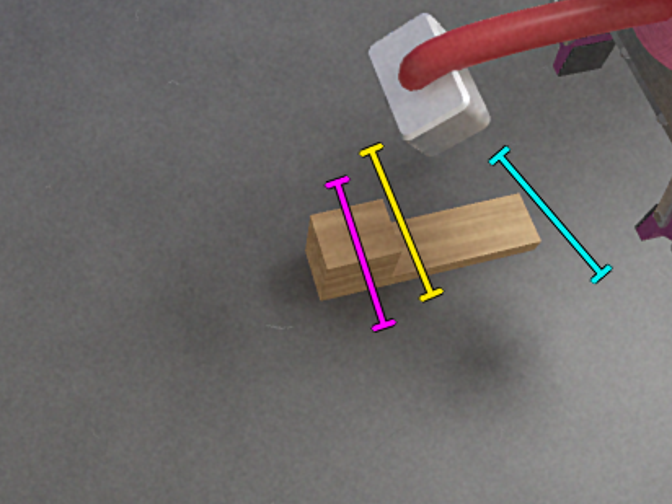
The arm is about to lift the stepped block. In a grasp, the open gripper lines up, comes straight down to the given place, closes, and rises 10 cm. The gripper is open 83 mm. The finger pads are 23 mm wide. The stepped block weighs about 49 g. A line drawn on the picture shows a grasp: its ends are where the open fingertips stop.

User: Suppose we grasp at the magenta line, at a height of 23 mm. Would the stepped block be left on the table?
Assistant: No.
